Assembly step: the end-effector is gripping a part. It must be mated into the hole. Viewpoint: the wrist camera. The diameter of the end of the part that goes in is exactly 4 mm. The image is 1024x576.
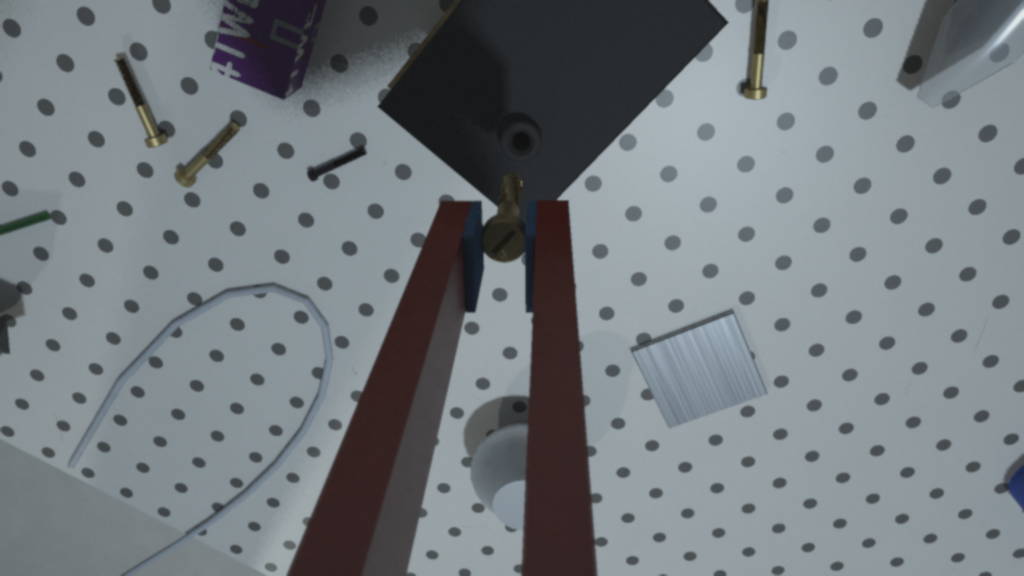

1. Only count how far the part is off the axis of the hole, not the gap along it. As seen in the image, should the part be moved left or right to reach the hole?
Right
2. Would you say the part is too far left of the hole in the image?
Yes
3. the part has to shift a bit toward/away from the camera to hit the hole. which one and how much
toward, 2.7 mm
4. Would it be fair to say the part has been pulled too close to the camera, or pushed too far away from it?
pushed
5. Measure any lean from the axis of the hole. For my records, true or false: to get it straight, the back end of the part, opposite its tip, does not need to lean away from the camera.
False
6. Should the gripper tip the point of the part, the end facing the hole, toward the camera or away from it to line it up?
Toward the camera
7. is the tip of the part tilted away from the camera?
yes
